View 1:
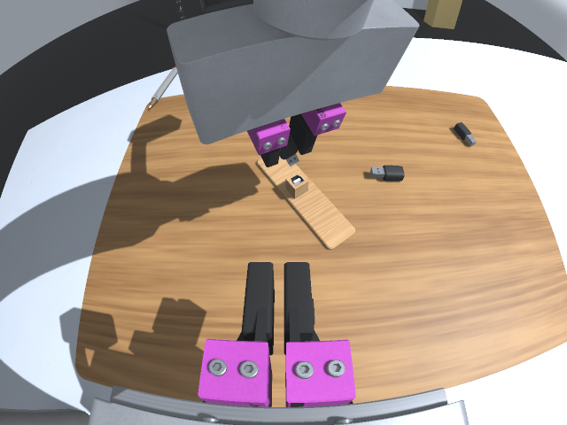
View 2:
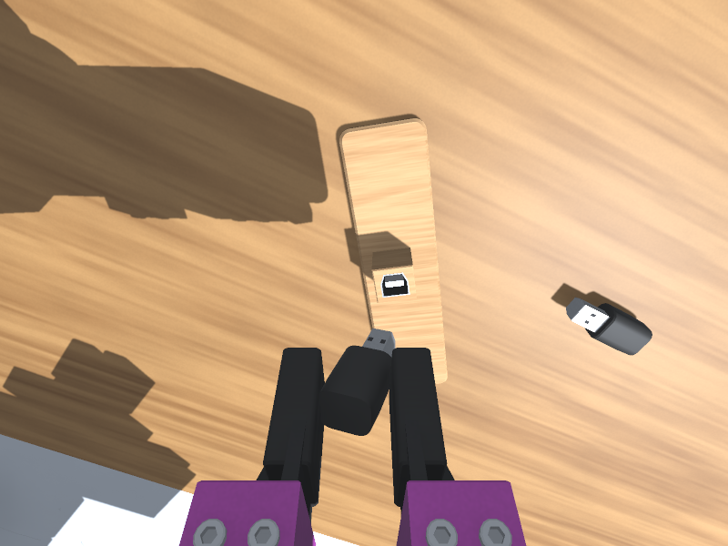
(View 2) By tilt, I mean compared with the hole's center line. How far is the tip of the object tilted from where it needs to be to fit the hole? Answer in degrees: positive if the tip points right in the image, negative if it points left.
+16.1°
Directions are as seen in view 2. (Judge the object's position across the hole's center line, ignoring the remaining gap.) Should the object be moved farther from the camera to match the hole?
No
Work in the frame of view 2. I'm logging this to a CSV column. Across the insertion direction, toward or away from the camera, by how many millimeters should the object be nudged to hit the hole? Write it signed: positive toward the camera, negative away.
1.9
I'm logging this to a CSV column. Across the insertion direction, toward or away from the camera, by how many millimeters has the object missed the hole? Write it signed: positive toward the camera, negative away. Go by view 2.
-1.9
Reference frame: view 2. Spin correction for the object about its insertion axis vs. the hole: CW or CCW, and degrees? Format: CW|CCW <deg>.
CCW 9.3
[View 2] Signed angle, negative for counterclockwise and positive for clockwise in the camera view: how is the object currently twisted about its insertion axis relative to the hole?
9.3°
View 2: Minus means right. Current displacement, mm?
4.3 mm
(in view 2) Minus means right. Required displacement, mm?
-4.3 mm
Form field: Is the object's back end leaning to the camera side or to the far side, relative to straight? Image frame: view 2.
The back end leans 3.6° to the camera side.
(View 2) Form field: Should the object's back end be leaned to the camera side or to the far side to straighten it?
The back end should be leaned 3.6° to the far side.
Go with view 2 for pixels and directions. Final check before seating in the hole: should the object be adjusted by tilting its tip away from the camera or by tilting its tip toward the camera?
It should be adjusted by tilting its tip 3.6° toward the camera.
